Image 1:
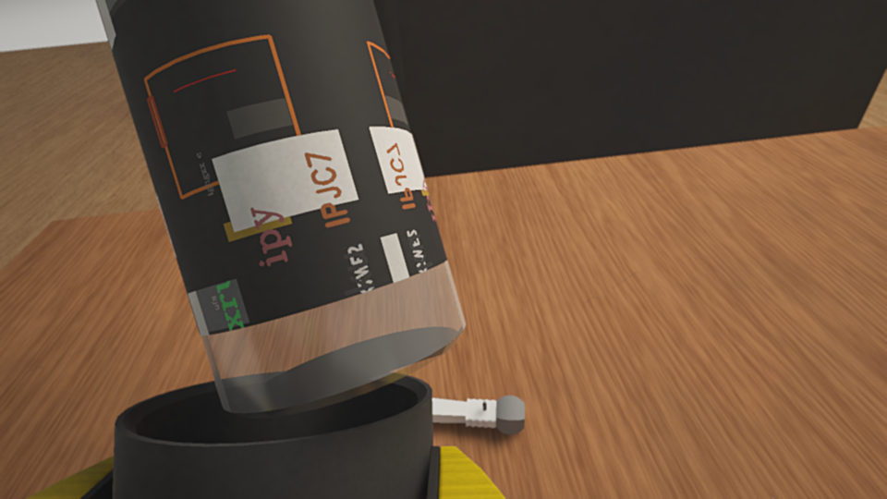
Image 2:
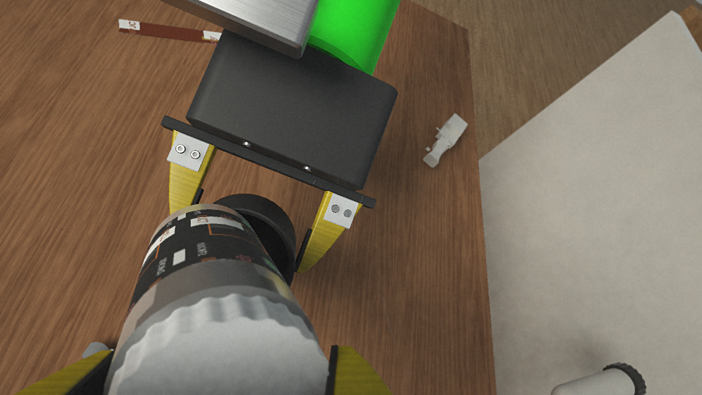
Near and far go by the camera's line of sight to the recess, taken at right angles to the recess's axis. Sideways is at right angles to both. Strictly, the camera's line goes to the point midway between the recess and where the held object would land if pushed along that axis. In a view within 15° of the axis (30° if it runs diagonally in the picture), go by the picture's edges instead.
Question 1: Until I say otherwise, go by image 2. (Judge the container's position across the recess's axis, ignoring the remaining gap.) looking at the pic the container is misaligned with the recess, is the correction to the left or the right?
to the right
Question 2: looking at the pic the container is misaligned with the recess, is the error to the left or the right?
to the left
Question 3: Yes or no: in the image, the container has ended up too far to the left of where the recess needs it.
Yes
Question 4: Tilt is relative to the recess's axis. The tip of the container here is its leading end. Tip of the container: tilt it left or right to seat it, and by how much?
Right by 13°
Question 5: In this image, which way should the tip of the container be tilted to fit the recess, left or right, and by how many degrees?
Right, 13 degrees
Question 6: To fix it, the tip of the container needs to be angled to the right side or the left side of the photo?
It needs to be angled to the right side.
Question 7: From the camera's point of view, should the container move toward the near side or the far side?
Toward the far side.
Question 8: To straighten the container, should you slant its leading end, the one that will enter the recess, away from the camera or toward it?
toward
